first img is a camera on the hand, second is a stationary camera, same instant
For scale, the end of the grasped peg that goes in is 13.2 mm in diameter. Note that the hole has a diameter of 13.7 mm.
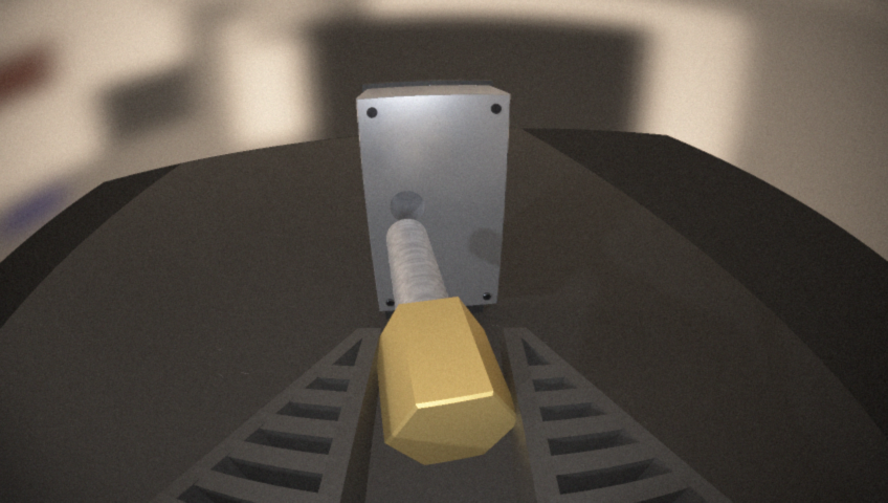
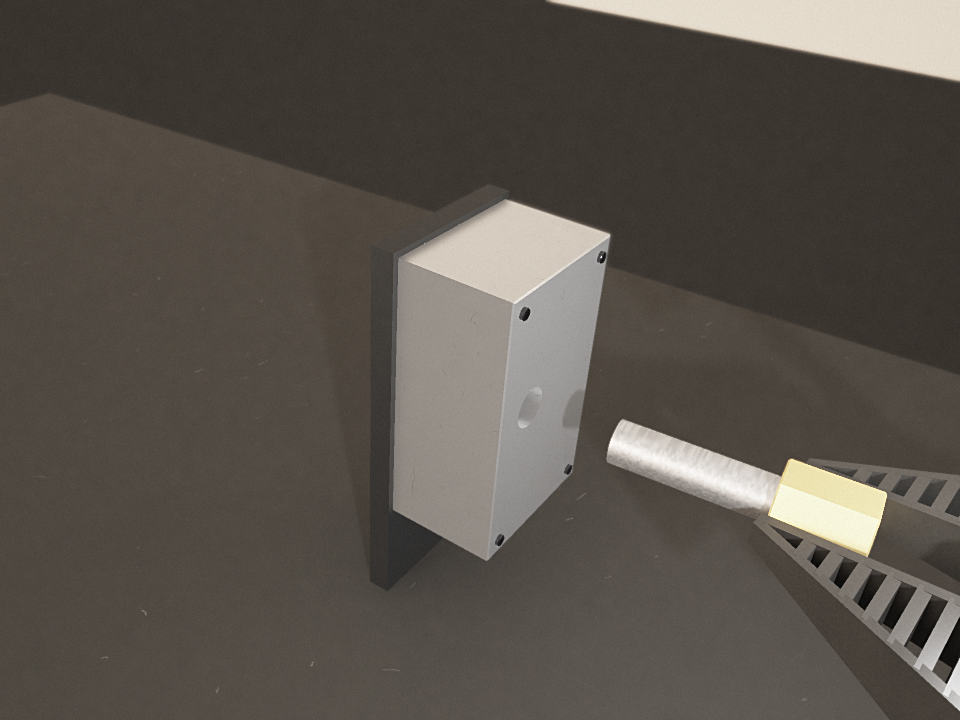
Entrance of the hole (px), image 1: [407, 206]
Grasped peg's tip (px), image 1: [406, 237]
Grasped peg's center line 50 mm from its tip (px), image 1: [433, 349]
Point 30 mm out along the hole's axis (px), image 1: [407, 244]
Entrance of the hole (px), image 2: [530, 407]
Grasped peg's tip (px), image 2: [615, 440]
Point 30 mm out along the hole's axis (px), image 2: [618, 447]
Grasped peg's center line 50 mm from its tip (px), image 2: [789, 505]
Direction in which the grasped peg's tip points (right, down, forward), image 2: [-0.88, -0.31, 0.36]
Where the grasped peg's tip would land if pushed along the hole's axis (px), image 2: [530, 403]
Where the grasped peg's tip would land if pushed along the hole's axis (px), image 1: [406, 202]
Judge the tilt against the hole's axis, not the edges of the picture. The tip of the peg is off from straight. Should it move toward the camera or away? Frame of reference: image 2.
away
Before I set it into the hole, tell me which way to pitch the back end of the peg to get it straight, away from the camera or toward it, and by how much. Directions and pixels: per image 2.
Toward the camera by 5°
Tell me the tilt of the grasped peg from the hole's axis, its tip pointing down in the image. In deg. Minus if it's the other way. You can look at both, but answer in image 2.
+4
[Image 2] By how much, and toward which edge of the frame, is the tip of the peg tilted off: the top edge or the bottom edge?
4° toward the bottom edge
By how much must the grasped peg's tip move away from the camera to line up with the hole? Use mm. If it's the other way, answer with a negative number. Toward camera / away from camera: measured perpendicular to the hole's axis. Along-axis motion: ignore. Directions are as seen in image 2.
+1.3
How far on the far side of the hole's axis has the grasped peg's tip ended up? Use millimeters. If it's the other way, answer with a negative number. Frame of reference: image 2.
-1.3
